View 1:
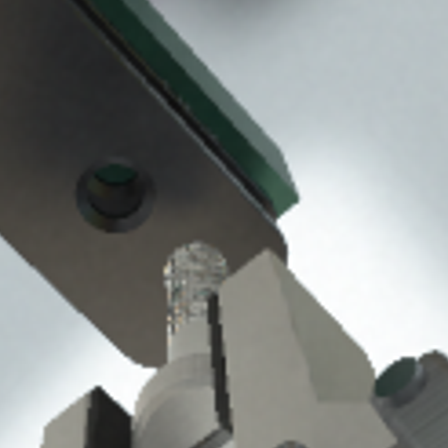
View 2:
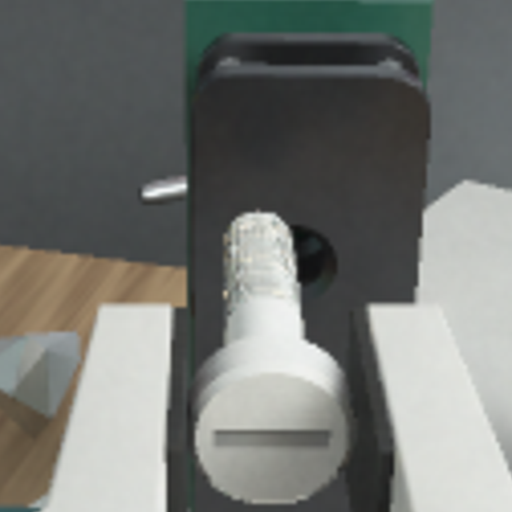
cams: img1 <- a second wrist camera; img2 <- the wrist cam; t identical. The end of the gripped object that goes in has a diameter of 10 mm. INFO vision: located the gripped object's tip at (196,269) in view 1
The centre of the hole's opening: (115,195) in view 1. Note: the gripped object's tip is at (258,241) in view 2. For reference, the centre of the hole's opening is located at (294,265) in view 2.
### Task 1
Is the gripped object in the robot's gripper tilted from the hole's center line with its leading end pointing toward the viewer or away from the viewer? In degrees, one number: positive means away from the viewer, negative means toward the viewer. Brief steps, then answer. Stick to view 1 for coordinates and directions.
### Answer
Leading end at (196,269)
50 mm back along its center line: (208,435)
If it were straight, that would be at (220,425)
The difference has a component of 9.9 px away from the viewer
At about 6.85 px/mm, that's 9.9 / 6.85 = 1.4 mm
Its rear end leans asin(1.4 / 50) = 2° that way, so its leading end points toward the viewer
Answer: -2

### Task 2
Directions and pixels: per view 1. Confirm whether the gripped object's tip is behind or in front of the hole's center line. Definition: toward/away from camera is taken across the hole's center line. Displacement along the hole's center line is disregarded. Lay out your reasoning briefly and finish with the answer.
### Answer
View 1: leading end at (196,269), hole at (115,195)
View 2: leading end at (258,241), hole at (294,265)
Let g be the gap along the axis, d the offset away from view 1's camera, and s the offset to the right in view 1
s ≈ 12.6 mm
In view 1 it looks 11.8 mm out along the axis: 0.33 g + 0.94 d - 0.08 s = 11.8
In view 2 it looks -3.5 mm out along the axis: 0.43 g - 0.68 d - 0.59 s = -3.5
Solving: g = 19.7 mm, d = 6.7 mm
Answer: behind
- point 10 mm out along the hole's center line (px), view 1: (115,215)
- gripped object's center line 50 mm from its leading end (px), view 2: (270,428)
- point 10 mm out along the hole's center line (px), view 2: (294,293)
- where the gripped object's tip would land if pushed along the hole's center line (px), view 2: (260,189)
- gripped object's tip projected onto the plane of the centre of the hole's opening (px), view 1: (189,226)

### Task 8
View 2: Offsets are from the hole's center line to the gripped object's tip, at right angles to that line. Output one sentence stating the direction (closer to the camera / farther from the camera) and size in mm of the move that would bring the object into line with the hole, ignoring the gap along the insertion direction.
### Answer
Move it 13.1 mm farther from the camera.

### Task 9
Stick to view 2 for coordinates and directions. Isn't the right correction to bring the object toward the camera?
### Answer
No
